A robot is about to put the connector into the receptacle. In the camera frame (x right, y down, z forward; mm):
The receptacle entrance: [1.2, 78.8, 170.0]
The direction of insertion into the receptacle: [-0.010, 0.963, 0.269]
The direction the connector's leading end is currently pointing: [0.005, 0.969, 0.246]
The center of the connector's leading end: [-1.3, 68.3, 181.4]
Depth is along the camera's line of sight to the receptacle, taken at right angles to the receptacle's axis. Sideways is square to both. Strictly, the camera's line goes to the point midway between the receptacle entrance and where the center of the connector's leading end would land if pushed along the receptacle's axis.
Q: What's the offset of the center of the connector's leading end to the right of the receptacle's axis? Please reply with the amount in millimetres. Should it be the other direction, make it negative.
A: -2.7
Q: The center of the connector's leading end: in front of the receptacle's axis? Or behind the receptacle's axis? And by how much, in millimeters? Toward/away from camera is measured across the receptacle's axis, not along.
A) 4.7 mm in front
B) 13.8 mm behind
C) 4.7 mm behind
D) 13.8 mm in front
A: B
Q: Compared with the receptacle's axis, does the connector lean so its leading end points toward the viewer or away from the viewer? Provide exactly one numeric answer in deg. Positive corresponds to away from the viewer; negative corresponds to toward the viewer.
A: -1
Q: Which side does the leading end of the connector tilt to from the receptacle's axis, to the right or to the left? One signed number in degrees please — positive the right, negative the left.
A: 1
